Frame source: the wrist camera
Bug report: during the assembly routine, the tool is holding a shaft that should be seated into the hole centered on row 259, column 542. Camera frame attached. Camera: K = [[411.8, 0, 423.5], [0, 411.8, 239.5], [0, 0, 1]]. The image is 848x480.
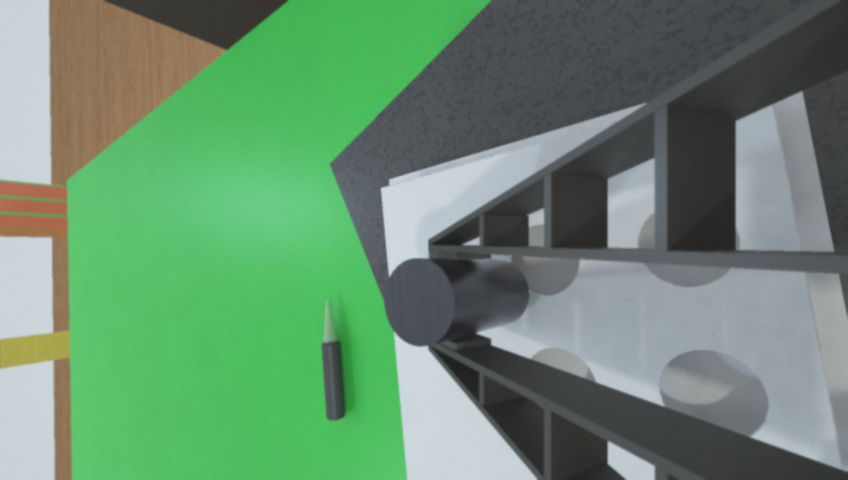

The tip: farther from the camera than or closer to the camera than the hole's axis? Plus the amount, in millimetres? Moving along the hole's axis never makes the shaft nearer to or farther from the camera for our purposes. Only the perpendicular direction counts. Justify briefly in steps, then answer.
Tip at (498, 292), hole at (542, 259)
Gap along the axis ≈ 5.0 mm
Pushed straight in, it lands at (504, 291)
Its miss has a component of 42.0 px farther from the camera
Scale that way ≈ 2.85 px/mm
Offset = 42.0 / 2.85 = 14.7 mm
Answer: farther, 14.7 mm
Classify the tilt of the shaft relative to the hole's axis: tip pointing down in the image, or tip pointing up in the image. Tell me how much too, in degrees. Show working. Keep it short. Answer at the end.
Tip at (498, 292)
30 mm back along its center line: (448, 298)
If it were straight, that would be at (448, 301)
The difference has a component of 3.1 px up in the image
At about 3.72 px/mm, that's 3.1 / 3.72 = 0.8 mm
Its tail end leans asin(0.8 / 30) = 2° that way, so its tip points down in the image
Answer: down, 2°
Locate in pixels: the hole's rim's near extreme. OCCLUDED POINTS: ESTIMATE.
(578, 254)
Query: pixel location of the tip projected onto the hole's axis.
(536, 260)
